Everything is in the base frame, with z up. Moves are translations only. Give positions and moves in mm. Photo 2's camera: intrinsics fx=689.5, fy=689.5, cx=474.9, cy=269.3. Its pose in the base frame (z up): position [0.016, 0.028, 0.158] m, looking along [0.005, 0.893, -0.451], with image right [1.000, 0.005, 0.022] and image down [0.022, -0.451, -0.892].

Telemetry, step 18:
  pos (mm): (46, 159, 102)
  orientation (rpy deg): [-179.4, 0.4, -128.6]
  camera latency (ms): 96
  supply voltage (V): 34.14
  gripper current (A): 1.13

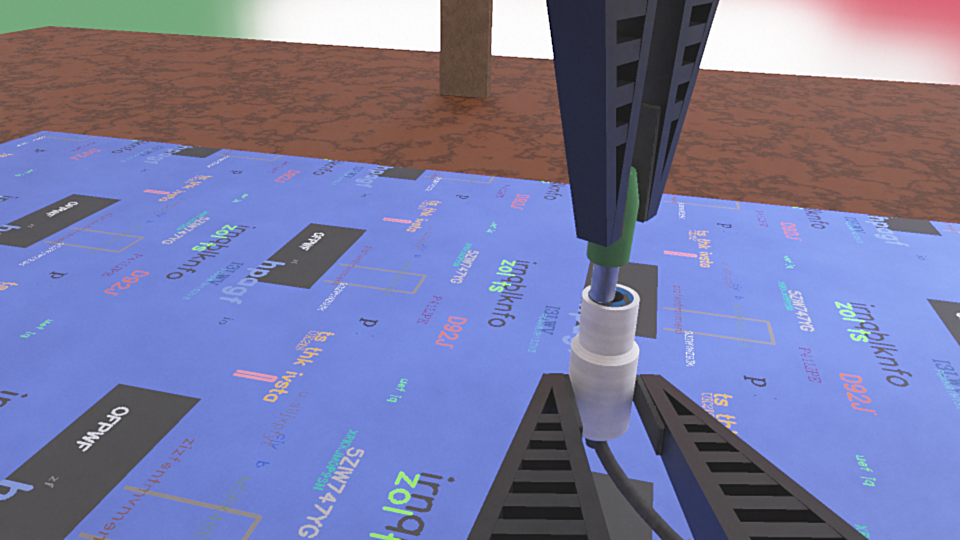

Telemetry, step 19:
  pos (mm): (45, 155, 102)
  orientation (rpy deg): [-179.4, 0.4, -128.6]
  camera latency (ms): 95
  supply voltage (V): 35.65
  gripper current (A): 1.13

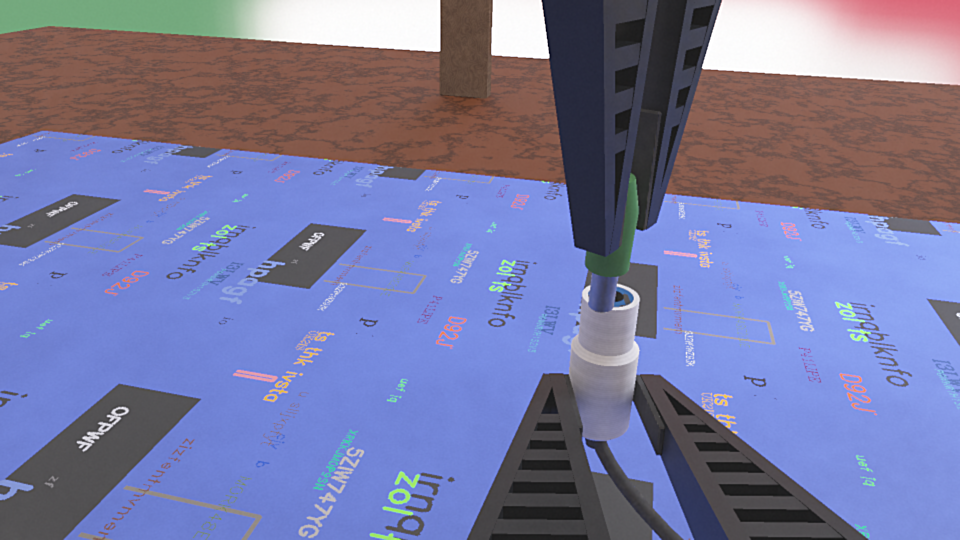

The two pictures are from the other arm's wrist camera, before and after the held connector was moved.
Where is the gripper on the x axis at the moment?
45 mm
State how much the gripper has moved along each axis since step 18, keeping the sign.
(-1, -4, 0)
